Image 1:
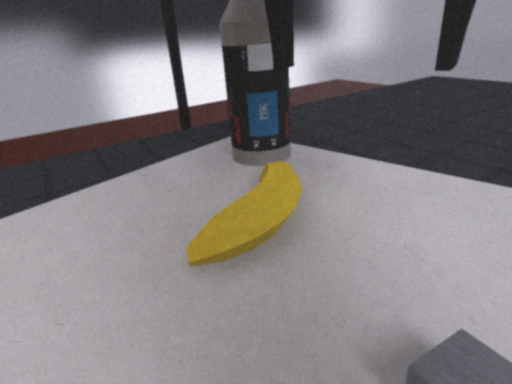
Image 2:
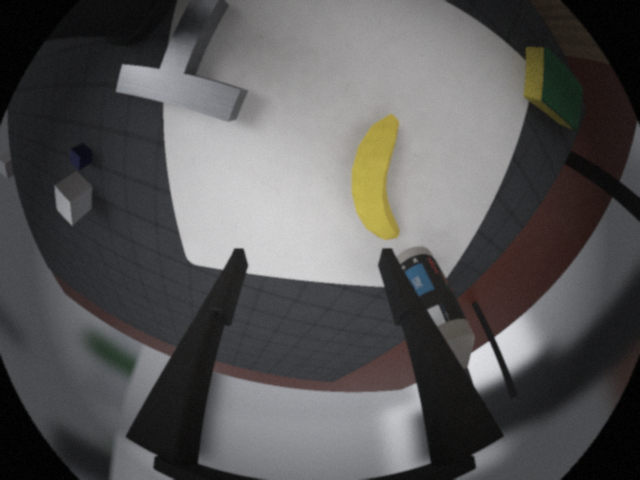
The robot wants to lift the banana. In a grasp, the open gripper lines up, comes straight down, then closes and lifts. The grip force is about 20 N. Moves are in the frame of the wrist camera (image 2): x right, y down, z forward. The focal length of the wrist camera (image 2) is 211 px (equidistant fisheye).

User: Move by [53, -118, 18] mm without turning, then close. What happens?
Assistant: The fingers miss it, and close on air.
